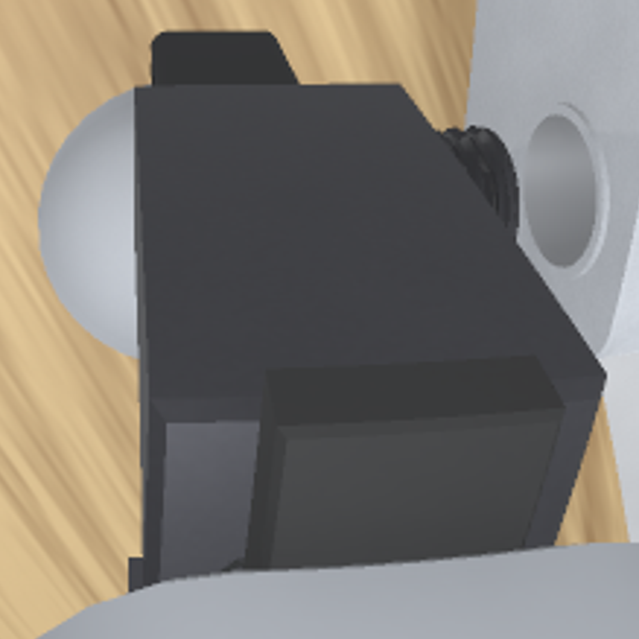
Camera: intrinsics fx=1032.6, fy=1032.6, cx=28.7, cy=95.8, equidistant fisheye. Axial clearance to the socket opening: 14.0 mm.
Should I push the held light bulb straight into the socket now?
Yes. It's lined up and straight, so slide it straight in.
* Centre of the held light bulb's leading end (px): (489, 199)
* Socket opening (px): (557, 191)
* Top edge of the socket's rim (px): (551, 115)
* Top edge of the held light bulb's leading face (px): (484, 131)
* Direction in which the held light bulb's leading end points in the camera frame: [1.00, -0.05, 0.01]
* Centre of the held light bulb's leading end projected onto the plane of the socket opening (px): (557, 193)
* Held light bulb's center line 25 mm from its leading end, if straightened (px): (355, 210)
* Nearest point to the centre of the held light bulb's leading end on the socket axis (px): (489, 197)
